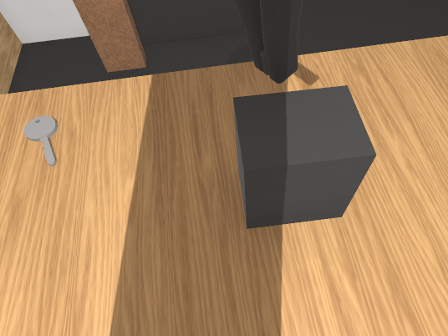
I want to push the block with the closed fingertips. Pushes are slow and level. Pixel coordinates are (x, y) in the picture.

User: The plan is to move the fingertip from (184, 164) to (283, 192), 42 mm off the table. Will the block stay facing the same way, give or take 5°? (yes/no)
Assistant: no
